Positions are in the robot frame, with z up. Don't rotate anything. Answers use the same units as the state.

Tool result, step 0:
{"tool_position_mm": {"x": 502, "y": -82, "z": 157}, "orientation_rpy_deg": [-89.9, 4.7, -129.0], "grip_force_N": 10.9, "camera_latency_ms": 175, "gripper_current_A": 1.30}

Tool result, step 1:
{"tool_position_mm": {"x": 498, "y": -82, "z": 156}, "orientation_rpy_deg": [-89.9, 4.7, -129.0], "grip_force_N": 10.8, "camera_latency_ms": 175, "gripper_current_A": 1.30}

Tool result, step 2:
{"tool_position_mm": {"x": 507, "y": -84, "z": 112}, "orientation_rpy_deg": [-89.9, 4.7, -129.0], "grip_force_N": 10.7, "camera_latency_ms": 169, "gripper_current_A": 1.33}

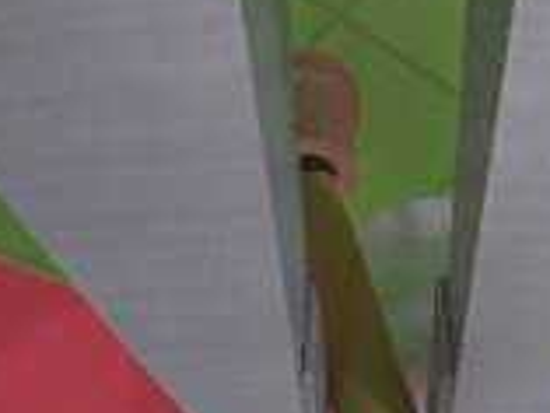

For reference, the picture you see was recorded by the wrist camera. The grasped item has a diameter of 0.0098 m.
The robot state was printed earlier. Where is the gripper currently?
{"x": 507, "y": -84, "z": 112}
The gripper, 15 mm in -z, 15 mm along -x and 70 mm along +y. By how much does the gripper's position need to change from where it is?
{"x": -15, "y": 70, "z": -15}
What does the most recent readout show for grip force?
10.7 N
